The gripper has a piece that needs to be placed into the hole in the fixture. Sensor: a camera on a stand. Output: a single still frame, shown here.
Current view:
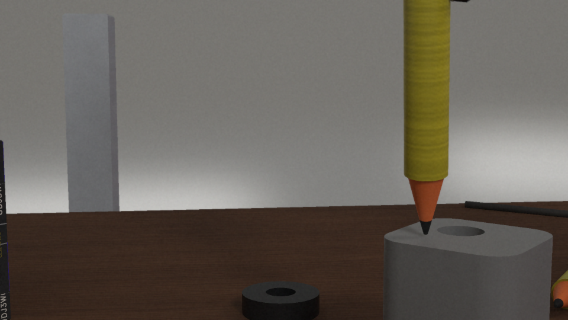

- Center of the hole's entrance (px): x=460, y=230
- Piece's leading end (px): x=425, y=233
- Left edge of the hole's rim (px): x=437, y=229
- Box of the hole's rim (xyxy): [437, 225, 484, 236]
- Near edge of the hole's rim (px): x=461, y=236
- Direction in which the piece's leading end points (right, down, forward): [0.05, 0.95, 0.32]
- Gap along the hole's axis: 1.3 mm
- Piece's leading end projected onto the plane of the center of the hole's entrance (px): x=425, y=237
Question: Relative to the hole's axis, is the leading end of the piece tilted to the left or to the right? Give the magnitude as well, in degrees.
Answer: Right, 1°
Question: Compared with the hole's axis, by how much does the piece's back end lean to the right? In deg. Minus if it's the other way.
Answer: -1
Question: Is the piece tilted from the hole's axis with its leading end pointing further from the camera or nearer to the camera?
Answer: Further
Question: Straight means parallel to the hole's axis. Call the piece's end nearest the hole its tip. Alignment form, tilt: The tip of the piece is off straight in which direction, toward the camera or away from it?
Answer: The tip is off straight by 11° away from the camera.
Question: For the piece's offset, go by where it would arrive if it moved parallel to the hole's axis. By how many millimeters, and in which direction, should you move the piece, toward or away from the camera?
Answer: 13.3 mm away from the camera
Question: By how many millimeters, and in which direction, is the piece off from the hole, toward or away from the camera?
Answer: 13.3 mm toward the camera
